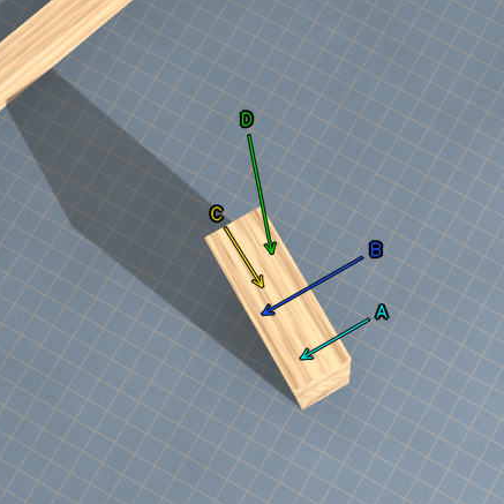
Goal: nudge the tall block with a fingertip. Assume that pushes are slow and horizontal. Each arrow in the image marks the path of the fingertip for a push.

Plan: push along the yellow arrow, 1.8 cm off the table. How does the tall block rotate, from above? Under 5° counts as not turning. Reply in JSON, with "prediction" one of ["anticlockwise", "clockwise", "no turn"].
{"prediction": "no turn"}
